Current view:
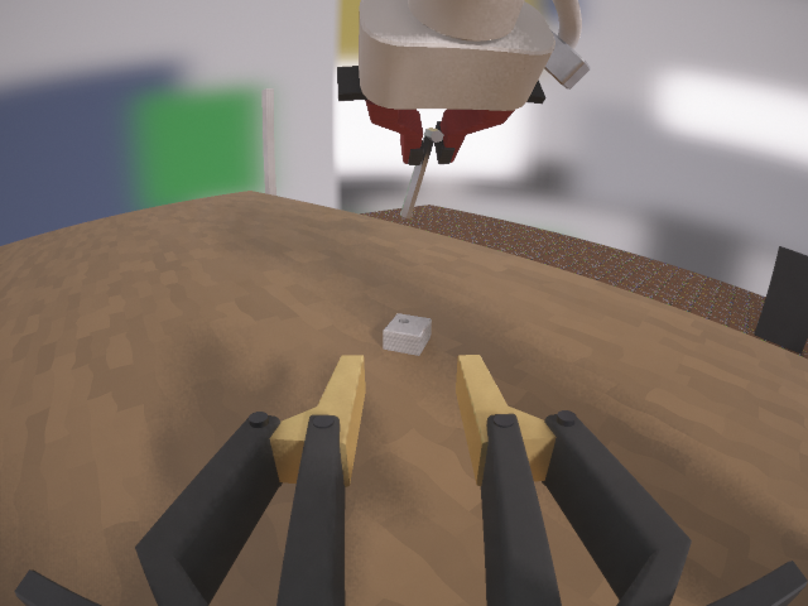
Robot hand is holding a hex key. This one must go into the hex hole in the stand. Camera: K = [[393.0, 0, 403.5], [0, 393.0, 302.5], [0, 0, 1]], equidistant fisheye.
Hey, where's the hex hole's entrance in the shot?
[404, 321]
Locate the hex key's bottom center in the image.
[405, 216]
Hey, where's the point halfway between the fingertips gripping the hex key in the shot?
[426, 150]
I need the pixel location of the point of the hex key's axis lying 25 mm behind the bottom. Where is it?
[416, 180]
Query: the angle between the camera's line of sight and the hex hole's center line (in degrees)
64
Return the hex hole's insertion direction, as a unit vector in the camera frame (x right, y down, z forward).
[-0.01, 0.92, 0.40]
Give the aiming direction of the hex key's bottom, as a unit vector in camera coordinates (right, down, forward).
[-0.28, 0.85, 0.45]
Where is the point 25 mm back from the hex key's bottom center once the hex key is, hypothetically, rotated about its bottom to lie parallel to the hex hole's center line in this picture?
[405, 178]
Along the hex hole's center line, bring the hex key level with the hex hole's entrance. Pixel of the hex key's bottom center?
[403, 321]
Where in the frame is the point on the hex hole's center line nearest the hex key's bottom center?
[405, 216]
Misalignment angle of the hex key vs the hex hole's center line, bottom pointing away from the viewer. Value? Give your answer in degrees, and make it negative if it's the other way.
4
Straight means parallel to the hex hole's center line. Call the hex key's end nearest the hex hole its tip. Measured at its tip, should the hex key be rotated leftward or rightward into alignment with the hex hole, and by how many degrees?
Rightward, 15°
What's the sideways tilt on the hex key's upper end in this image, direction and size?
Right, 15°
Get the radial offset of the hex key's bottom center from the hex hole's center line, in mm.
1
